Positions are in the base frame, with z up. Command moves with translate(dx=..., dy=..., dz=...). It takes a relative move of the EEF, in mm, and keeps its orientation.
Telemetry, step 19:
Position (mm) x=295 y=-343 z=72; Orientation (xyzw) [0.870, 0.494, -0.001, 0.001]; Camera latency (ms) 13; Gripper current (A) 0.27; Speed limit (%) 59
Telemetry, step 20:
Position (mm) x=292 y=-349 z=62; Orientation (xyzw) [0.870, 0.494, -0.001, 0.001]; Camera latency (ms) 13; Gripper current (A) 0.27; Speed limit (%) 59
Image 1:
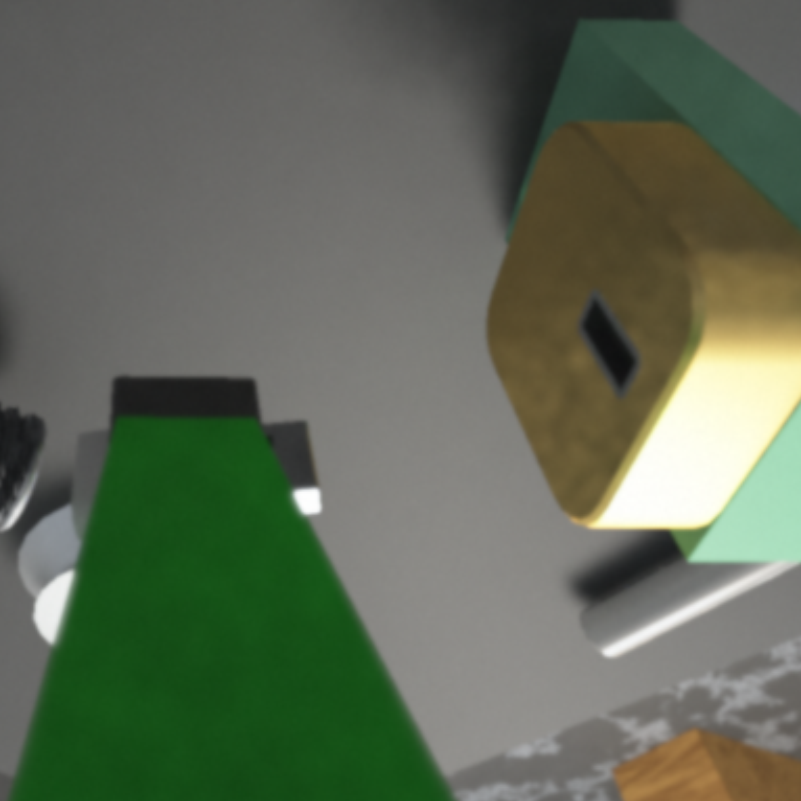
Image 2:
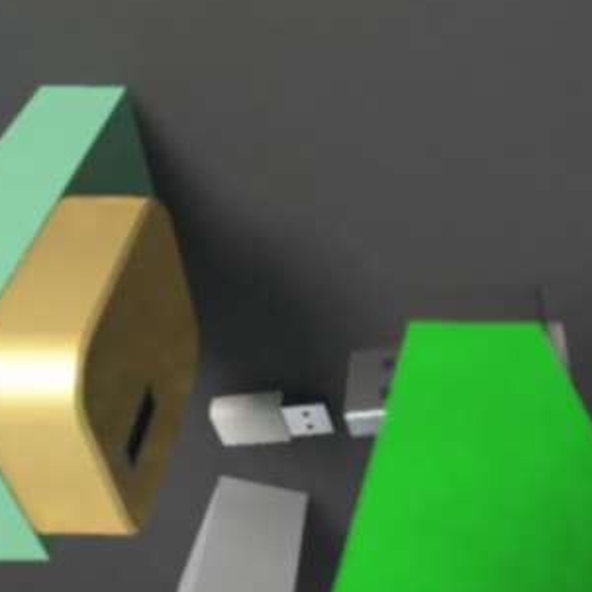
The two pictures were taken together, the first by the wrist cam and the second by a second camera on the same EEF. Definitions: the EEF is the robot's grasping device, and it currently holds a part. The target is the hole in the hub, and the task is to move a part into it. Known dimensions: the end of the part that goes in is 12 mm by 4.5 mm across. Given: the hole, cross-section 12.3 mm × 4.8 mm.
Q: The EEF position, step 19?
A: x=295 y=-343 z=72

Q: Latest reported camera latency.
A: 13 ms

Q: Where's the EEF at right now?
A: x=292 y=-349 z=62
